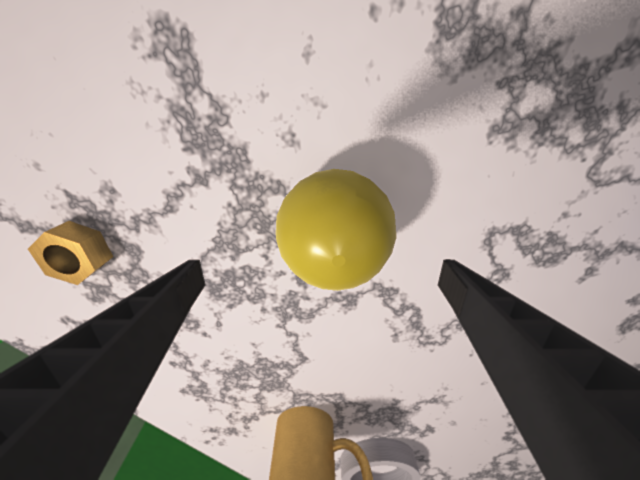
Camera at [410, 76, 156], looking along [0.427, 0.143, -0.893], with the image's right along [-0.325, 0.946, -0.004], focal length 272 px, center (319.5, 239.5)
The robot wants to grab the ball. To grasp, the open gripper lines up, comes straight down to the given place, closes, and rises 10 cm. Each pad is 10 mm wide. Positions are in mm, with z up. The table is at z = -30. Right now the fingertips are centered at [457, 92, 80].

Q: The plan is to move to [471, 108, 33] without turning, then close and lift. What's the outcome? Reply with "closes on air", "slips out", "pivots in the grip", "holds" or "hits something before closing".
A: slips out

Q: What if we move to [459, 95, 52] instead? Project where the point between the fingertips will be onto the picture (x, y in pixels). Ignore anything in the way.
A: [326, 241]

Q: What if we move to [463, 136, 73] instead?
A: [422, 305]
